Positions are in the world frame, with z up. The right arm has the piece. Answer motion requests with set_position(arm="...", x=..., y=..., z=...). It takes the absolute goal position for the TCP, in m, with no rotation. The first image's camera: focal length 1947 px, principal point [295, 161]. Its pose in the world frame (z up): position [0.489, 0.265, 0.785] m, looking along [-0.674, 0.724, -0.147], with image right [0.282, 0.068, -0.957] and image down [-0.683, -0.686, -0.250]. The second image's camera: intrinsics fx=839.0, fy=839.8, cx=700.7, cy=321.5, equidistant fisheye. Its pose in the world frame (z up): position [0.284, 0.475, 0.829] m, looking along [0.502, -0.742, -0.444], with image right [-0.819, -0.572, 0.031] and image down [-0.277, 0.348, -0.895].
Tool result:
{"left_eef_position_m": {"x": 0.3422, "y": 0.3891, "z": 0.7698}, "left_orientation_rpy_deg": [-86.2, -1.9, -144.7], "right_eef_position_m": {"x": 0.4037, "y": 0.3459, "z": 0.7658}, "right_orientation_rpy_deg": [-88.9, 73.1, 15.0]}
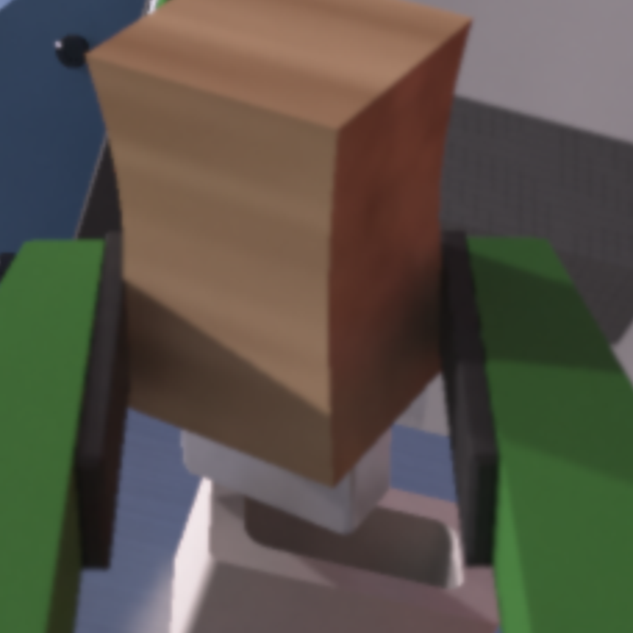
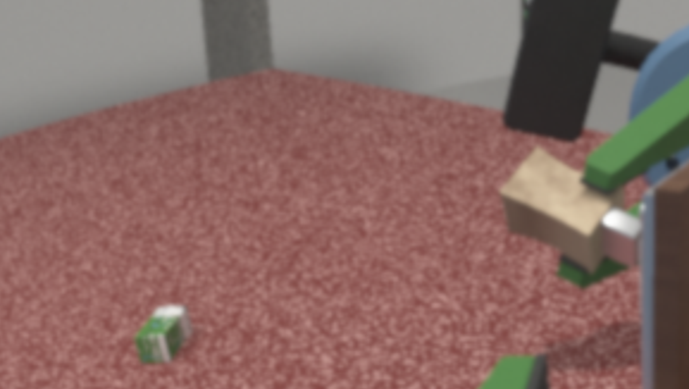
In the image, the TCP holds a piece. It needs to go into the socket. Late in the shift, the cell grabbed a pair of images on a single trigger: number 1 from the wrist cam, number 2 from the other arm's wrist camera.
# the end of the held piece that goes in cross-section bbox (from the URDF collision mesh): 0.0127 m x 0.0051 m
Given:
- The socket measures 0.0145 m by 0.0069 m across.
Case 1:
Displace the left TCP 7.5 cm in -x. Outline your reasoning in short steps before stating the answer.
Now at {"x": 0.3422, "y": 0.3891, "z": 0.7698}
Move by {"x": -0.0750, "y": 0.0000, "z": 0.0000}
x: 0.3422 - 0.0750 = 0.2672
y: 0.3891 + 0.0000 = 0.3891
z: 0.7698 + 0.0000 = 0.7698
Final answer: set_position(arm="left", x=0.2672, y=0.3891, z=0.7698)
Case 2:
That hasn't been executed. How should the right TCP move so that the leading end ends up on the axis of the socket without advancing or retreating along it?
set_position(arm="right", x=0.4037, y=0.3458, z=0.7605)
